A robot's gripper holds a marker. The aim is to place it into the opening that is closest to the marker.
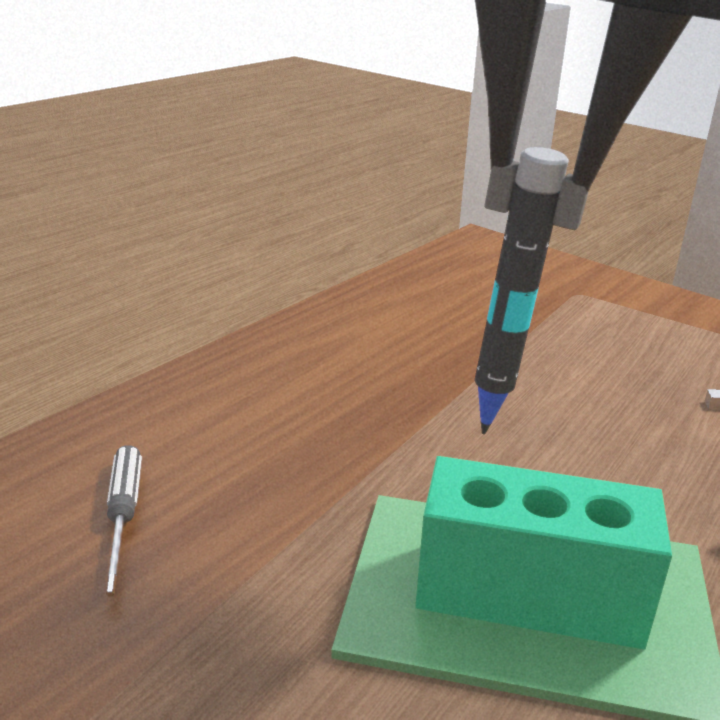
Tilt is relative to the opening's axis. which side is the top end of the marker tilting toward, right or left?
right
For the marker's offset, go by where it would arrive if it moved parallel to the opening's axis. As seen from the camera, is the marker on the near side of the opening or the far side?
far
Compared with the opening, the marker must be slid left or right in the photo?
Right
